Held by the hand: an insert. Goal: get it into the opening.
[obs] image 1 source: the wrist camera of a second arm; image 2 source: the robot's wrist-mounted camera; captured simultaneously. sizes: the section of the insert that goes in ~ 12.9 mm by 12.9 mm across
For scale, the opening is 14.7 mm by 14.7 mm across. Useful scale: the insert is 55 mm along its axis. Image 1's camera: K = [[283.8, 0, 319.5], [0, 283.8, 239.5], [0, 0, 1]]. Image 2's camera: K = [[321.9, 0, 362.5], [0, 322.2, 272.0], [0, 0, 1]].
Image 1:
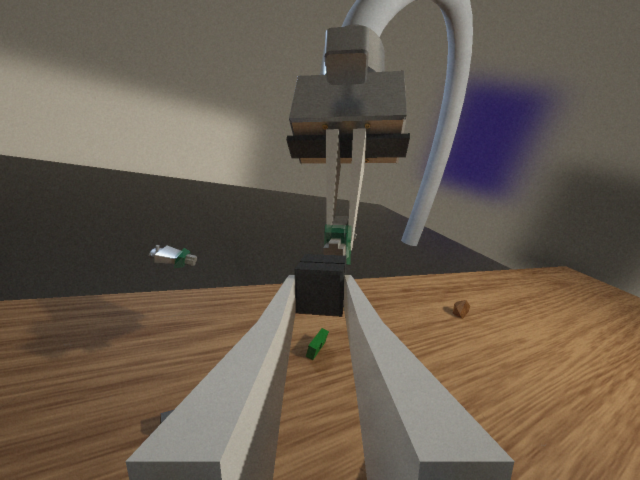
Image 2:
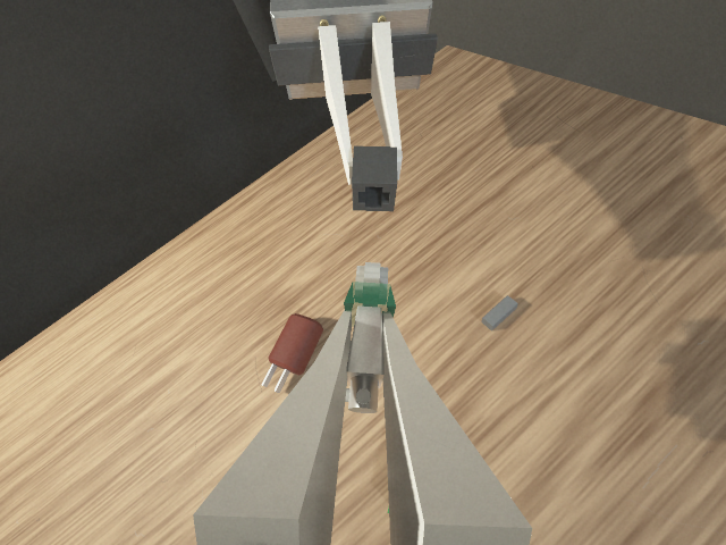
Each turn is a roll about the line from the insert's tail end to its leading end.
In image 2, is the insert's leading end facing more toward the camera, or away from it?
away
